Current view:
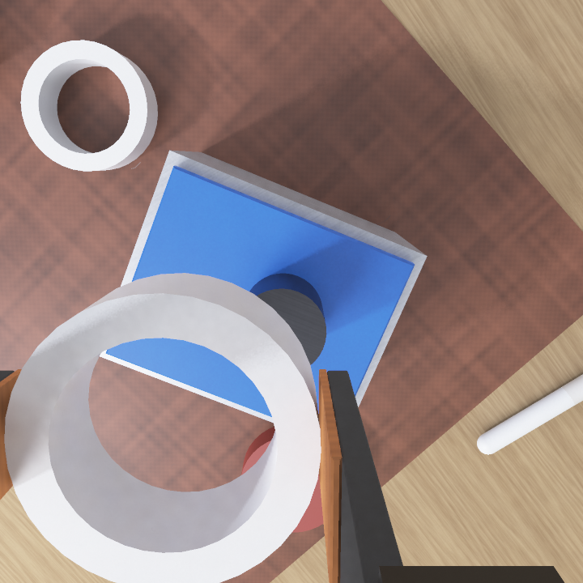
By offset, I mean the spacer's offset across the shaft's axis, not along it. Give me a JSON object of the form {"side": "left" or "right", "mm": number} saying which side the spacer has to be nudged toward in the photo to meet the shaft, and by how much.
{"side": "right", "mm": 17}

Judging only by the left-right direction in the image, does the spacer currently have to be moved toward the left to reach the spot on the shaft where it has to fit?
No

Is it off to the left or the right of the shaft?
left
